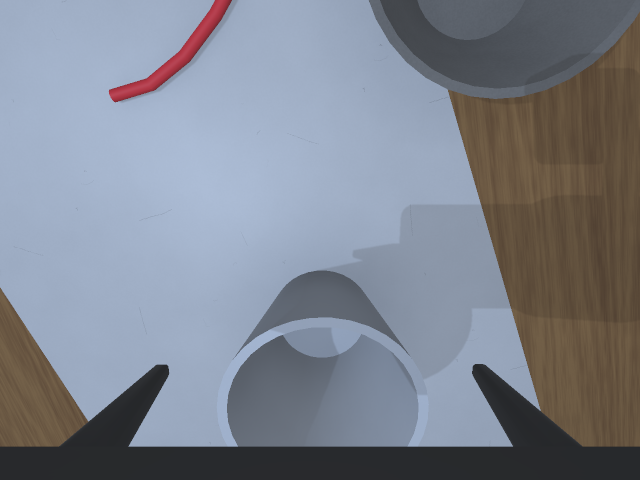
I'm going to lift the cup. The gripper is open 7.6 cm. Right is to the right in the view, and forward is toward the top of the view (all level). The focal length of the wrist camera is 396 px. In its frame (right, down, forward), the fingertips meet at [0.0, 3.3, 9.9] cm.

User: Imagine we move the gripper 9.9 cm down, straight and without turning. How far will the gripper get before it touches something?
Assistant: About 7.5 cm
